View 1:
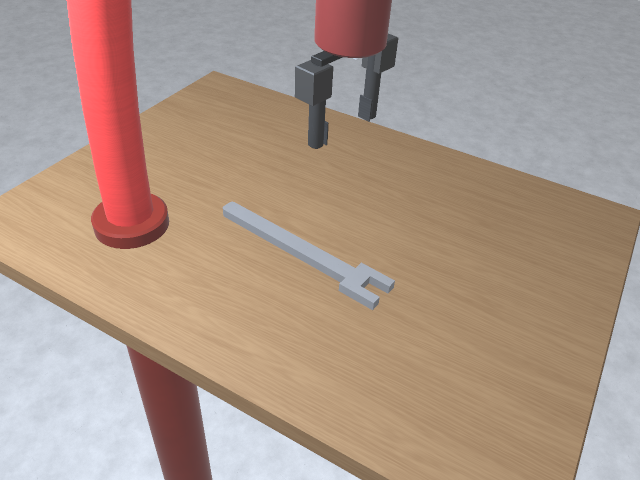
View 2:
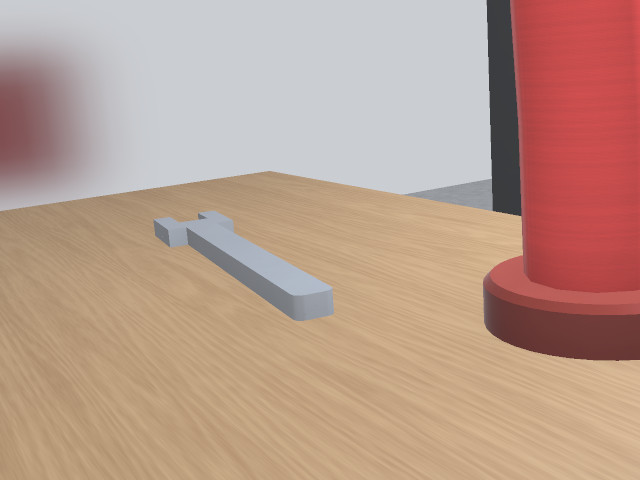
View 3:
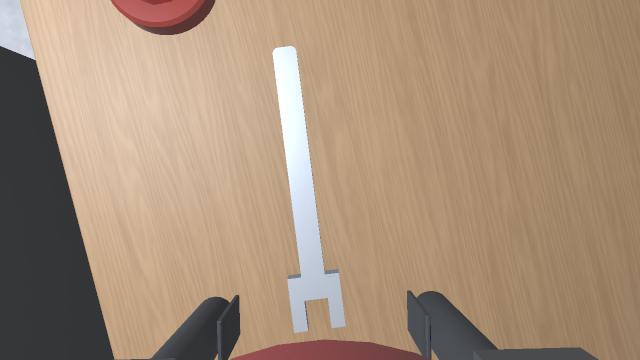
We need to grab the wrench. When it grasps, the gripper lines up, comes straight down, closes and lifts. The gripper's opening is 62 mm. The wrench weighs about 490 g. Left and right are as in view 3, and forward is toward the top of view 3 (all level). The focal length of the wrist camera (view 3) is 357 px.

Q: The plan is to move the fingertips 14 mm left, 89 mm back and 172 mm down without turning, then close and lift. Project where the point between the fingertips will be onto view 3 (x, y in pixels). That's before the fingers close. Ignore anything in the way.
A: (305, 338)

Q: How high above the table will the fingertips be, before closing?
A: 6 mm

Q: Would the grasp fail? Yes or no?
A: Yes
